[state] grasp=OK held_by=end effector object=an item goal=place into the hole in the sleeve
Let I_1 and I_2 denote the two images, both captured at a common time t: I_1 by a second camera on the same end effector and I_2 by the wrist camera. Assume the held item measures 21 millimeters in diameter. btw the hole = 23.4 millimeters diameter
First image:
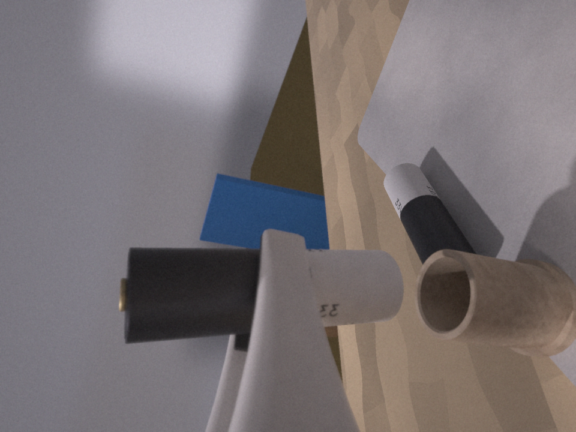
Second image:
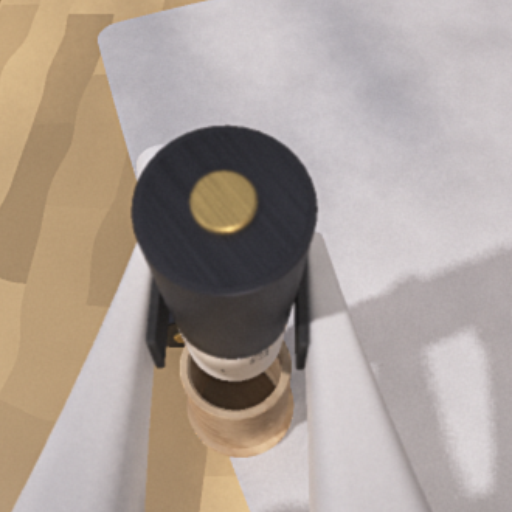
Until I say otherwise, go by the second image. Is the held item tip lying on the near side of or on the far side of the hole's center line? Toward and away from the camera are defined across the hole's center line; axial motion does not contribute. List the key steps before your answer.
The second image: tip at [234, 334], hole at [235, 365]
The first image: tip at [380, 285], hole at [441, 293]
Let g be the gap along the axis, d the offset away from the second image's camera, and s the offset to the right in the second image
s ≈ 0.6 mm
In the second image it looks 6.9 mm out along the axis: 0.35 g + 0.94 d - 0.01 s = 6.9
In the first image it looks 16.9 mm out along the axis: 0.78 g + 0.41 d - 0.48 s = 16.9
Solving: g = 22.6 mm, d = -1.1 mm
Answer: near side
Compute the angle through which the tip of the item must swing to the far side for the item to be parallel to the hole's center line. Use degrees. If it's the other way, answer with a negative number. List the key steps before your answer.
If it were straight, the item would be seen about 23° from end-on
It's seen about 12° from end-on
Its back end leans 23 - 12 = 11° to the near side, so its tip points to the far side
Answer: -11
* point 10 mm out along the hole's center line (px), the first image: [414, 289]
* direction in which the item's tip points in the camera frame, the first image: [0.91, 0.05, 0.41]
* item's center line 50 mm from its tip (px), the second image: [228, 261]
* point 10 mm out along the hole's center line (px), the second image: [233, 351]
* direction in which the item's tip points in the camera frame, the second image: [-0.03, 0.46, 0.89]
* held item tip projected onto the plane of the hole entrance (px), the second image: [238, 368]
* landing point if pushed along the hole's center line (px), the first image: [443, 294]
